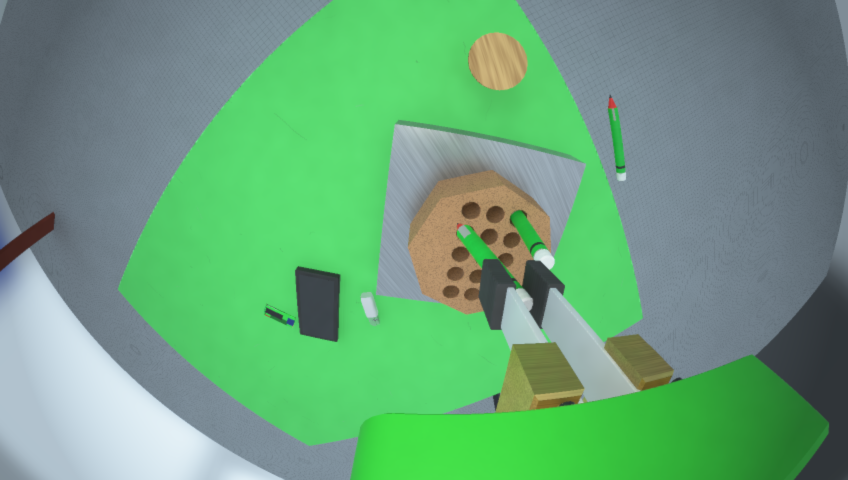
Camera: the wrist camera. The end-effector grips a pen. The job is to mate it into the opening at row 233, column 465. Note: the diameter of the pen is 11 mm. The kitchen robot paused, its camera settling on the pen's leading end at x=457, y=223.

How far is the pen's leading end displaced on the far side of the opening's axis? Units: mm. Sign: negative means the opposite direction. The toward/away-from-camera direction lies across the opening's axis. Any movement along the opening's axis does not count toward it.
-15.4
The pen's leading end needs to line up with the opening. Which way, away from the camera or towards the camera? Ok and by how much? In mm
away, 15.4 mm
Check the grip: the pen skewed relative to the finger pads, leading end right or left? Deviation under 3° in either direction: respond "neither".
left
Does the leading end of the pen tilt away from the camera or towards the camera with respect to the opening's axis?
towards
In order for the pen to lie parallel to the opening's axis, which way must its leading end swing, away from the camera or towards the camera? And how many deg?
away, 5°
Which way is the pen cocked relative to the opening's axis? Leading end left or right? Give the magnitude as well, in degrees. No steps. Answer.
left, 14°
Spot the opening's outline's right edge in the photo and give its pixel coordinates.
x=474, y=231
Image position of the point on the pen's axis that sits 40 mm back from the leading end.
x=480, y=251
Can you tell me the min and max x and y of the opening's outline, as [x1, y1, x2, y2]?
[456, 225, 474, 241]
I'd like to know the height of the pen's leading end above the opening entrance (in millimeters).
11.3 mm
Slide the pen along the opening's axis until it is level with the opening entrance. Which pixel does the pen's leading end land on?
x=456, y=217
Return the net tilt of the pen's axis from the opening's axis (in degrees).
15°
